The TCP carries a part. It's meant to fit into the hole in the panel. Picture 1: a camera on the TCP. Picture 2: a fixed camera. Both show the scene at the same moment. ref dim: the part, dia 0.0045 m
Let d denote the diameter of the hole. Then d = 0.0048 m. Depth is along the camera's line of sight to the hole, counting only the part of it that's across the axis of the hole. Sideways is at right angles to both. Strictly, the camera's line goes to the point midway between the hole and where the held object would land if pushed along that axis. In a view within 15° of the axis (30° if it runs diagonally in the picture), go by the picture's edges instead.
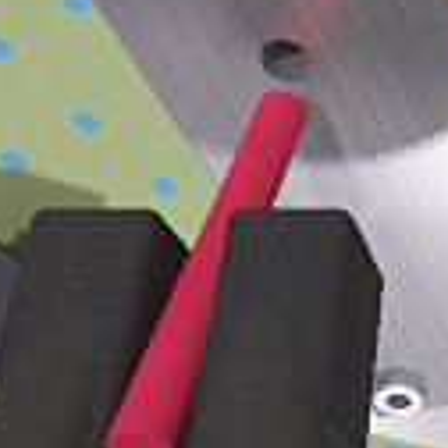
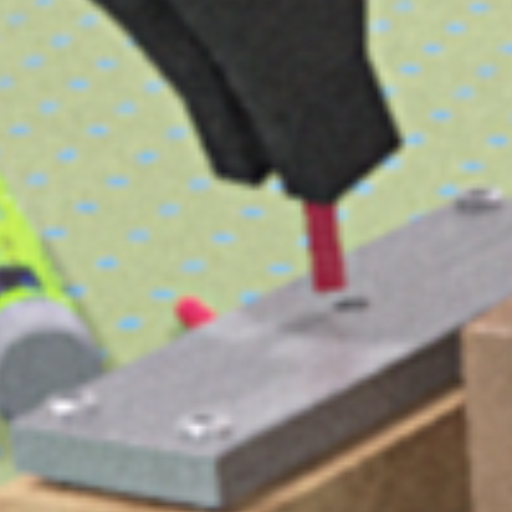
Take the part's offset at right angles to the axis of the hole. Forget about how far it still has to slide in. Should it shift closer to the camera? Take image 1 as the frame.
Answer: Yes
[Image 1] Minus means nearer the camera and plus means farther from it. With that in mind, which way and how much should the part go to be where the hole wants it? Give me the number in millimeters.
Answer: -3.0 mm
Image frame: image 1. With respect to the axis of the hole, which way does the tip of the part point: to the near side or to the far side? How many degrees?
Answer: near side, 3 degrees
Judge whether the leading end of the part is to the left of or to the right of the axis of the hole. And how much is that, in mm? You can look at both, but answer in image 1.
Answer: right, 1.3 mm
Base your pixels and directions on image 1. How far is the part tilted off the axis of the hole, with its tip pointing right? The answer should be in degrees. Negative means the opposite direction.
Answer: 2
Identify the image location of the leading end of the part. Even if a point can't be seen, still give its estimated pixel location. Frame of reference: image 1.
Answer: (283, 109)
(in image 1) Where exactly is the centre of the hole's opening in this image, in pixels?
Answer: (286, 61)
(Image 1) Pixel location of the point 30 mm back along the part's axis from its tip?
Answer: (172, 373)
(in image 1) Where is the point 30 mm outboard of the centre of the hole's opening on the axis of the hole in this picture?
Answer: (192, 302)
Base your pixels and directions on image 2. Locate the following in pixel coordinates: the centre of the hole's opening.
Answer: (351, 305)
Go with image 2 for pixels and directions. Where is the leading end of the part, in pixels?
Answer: (330, 287)
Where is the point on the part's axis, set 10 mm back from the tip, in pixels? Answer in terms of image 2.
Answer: (320, 214)
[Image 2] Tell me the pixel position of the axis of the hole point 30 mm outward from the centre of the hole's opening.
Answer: (335, 84)
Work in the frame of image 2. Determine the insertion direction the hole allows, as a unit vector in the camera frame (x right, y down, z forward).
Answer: [0.06, 0.93, 0.35]
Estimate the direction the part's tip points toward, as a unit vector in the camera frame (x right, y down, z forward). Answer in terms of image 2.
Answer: [0.11, 0.94, 0.34]
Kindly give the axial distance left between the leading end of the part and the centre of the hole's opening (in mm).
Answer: 3.2 mm
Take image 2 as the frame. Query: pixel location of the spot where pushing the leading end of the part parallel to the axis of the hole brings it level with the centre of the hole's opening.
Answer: (331, 311)
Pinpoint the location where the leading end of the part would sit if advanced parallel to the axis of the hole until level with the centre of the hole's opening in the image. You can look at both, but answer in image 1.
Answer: (291, 89)
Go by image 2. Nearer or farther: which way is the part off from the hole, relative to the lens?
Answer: Nearer
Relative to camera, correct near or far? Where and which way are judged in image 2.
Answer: Far
